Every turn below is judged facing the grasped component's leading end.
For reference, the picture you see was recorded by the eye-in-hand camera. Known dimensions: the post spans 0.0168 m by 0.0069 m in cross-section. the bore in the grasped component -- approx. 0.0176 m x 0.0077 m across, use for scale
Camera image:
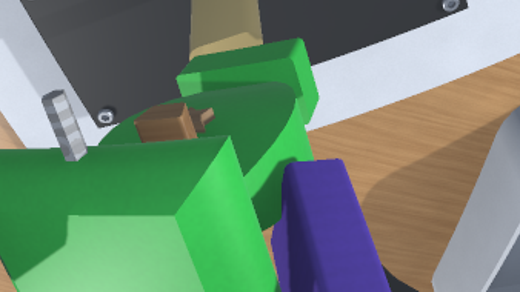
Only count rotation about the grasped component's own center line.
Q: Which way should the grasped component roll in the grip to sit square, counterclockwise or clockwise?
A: counterclockwise
